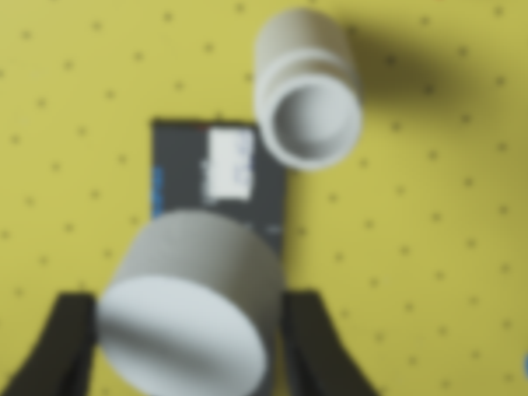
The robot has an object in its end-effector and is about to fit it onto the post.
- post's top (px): [312, 123]
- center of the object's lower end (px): [208, 276]
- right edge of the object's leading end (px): [288, 289]
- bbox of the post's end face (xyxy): [264, 77, 360, 167]
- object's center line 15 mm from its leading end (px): [184, 330]
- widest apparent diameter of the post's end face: 97 px
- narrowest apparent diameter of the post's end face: 90 px
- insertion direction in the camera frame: [0.02, -0.40, 0.92]
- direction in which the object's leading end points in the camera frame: [0.26, -0.57, 0.78]
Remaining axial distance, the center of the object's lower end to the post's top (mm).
Unclear at this size: about 73 to 100 mm. A closer look would settle it.
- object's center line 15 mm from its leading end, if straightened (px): [204, 317]
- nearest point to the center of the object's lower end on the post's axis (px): [333, 260]
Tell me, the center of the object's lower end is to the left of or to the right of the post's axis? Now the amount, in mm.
left, 24.3 mm
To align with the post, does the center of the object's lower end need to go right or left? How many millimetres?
right, 24.3 mm
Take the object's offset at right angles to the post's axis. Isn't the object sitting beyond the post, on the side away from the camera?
Yes
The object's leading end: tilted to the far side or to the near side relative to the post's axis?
near side
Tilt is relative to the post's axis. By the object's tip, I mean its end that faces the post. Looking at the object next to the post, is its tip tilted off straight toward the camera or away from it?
Its tip is tilted off toward the camera.
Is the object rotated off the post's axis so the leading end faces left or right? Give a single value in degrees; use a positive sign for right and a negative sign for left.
15
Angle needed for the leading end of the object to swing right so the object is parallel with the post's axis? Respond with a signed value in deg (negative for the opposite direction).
-15
